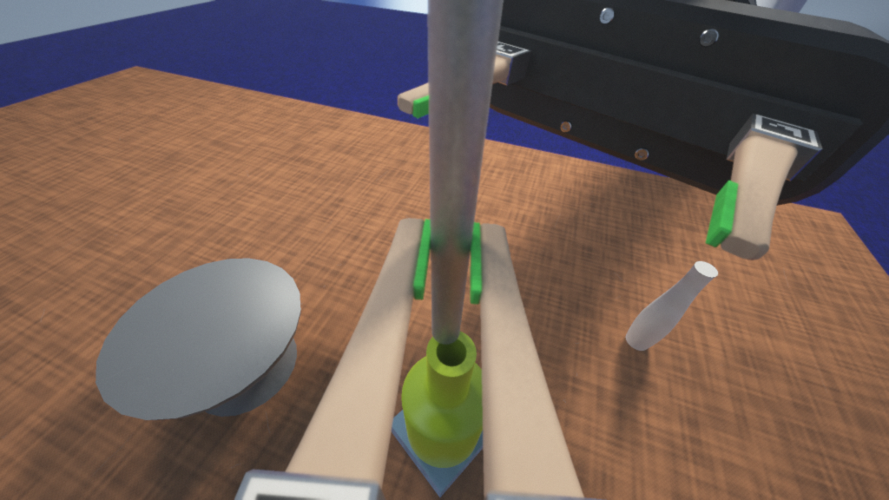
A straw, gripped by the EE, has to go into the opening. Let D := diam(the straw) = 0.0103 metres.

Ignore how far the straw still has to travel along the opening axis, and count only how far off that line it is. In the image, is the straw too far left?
Yes

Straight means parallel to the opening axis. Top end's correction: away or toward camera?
away

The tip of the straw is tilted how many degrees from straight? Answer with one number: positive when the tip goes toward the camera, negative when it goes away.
-2.8°

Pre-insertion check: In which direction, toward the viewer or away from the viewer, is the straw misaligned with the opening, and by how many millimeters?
Away from the viewer, 6.6 mm

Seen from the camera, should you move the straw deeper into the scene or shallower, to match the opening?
Shallower
